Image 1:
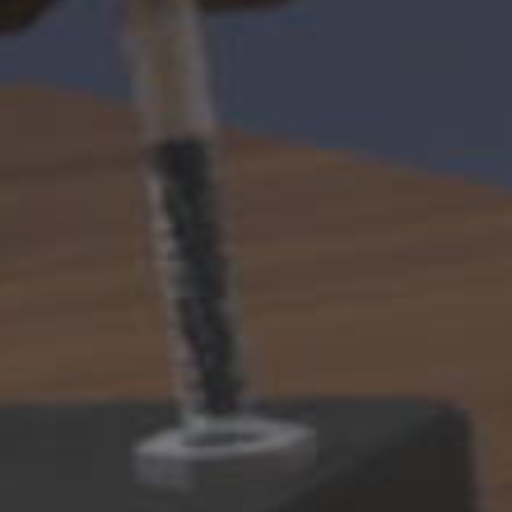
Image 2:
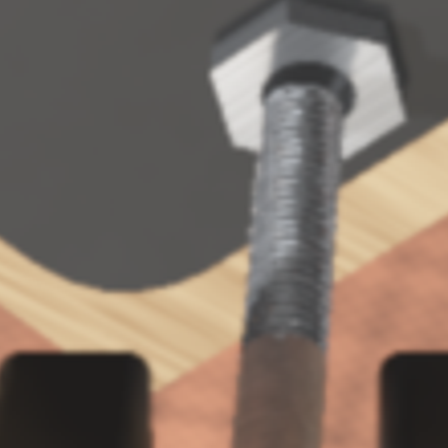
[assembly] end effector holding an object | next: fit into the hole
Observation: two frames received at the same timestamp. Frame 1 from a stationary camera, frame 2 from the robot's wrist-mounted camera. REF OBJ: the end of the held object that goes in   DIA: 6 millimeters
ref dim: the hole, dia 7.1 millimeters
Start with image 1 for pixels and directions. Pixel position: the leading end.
(218, 420)
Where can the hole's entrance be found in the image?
(224, 439)
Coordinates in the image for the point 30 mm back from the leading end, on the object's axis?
(165, 49)
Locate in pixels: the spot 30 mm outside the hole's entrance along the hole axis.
(187, 66)
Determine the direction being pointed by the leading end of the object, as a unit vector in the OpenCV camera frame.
[0.13, 0.97, 0.21]
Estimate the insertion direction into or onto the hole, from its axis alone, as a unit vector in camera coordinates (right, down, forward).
[0.09, 0.98, 0.20]
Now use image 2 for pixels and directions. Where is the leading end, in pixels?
(303, 112)
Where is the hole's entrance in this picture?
(308, 96)
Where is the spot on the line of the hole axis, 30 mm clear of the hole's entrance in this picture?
(304, 426)
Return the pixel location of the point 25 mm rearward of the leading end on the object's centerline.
(281, 383)
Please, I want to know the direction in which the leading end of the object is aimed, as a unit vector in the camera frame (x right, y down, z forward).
[0.07, -0.60, 0.80]
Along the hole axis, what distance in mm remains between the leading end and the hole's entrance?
1.6 mm
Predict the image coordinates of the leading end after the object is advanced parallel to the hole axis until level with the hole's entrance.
(303, 97)
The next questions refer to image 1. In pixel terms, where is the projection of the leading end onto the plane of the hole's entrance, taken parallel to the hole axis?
(220, 439)
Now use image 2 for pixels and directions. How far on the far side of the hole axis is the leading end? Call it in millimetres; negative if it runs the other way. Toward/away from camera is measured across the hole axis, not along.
0.1
